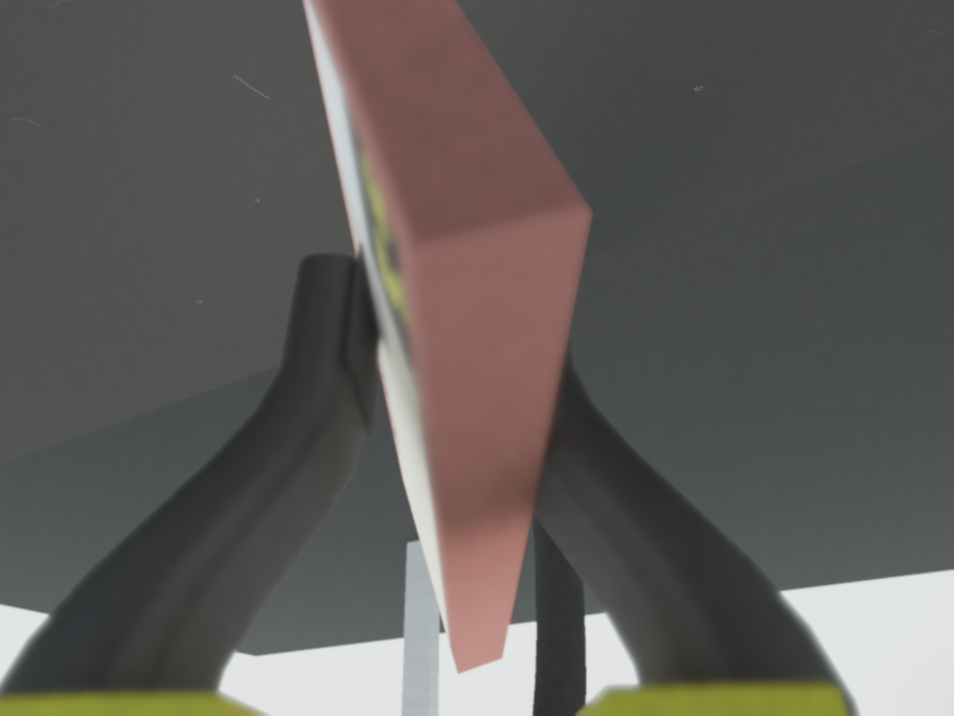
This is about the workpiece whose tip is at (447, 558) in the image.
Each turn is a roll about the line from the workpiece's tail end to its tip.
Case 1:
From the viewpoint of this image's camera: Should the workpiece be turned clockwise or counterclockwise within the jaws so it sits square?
clockwise
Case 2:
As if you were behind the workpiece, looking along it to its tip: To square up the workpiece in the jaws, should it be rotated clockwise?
yes
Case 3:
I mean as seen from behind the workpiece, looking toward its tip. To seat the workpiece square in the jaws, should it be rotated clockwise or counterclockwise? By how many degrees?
clockwise, 17°
